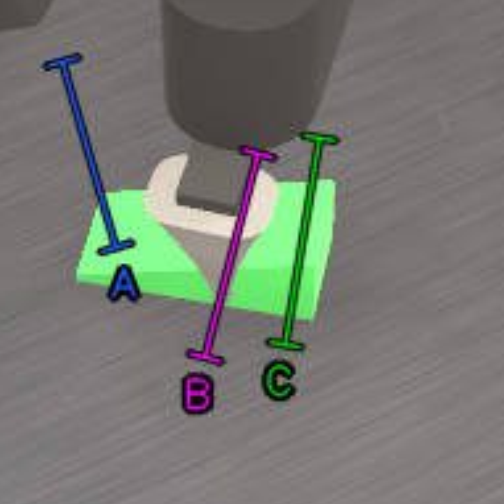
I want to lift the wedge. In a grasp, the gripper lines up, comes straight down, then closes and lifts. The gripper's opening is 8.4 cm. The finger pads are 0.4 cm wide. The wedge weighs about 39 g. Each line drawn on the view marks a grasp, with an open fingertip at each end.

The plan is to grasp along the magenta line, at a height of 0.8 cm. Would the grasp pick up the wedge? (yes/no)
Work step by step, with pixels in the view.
Open fingertips: (205, 357) and (258, 153)
Way in: clear.
The fingers overlap it by 1.2 cm from their tips.
Width at the pads: 3.4 cm
Once gripped, the pads press on it head-on.
Weight: about 39 g
Center of mass: (236, 245), 0.1 cm horizontally from the middle of where it's gripped
The pads can hold that.
Answer: yes
